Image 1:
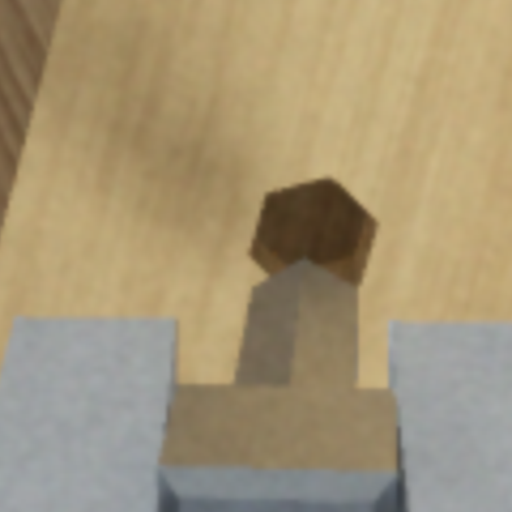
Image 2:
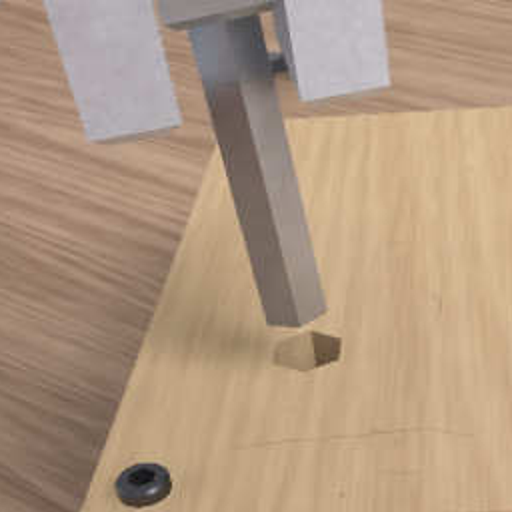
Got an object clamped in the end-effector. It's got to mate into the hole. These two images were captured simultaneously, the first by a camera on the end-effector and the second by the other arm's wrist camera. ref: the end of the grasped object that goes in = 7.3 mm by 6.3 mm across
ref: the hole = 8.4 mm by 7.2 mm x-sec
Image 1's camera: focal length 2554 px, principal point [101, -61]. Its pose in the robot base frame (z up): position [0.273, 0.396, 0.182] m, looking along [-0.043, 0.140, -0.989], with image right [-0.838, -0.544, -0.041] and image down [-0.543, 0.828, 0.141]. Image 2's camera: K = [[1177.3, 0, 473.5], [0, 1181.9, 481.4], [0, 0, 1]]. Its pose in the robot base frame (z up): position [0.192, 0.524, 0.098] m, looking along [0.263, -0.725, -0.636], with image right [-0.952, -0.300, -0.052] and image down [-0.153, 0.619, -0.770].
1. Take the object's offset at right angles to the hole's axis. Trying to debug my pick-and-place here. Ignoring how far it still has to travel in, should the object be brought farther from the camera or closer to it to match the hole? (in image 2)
Farther
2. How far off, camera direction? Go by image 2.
3.0 mm too close to the camera.
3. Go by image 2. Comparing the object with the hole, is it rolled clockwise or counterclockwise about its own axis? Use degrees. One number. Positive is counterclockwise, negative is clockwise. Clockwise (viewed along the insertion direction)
15.3
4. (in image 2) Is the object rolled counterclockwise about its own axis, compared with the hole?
Yes
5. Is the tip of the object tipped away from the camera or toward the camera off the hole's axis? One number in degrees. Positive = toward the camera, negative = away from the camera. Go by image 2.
1.3
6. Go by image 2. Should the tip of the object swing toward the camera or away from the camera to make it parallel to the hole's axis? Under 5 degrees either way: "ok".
ok
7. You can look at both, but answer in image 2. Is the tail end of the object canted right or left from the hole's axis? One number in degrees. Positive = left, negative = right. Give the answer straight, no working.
3.9
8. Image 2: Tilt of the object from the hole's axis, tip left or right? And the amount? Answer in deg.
Right, 3.9 degrees
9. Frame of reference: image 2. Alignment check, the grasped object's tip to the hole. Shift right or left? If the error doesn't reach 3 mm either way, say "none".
none
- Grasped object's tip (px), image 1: [305, 316]
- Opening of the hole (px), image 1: [313, 239]
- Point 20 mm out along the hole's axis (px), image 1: [328, 334]
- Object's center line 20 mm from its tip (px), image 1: [294, 416]
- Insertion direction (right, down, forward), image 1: [0.04, -0.14, 0.99]
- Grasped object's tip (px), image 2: [295, 311]
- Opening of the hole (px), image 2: [307, 350]
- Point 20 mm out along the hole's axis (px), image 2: [278, 179]
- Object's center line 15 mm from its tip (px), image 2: [261, 176]
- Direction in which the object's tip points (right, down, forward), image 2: [0.12, 0.77, 0.63]
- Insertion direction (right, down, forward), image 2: [0.05, 0.77, 0.64]
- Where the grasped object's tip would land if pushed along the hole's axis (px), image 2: [304, 366]
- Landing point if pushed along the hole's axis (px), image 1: [300, 285]
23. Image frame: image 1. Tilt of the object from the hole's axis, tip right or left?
Right
